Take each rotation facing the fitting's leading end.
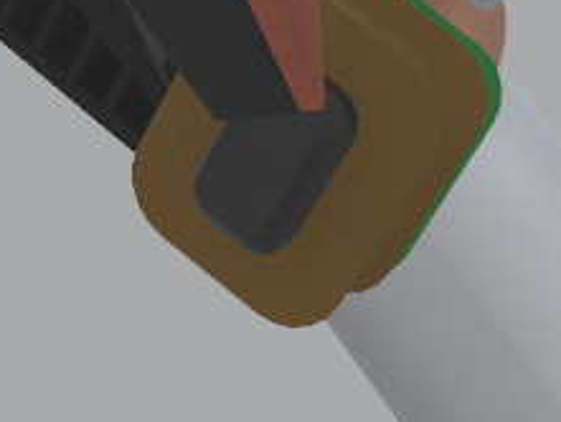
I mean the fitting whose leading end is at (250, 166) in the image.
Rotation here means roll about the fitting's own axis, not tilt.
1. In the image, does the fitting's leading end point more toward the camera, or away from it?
toward
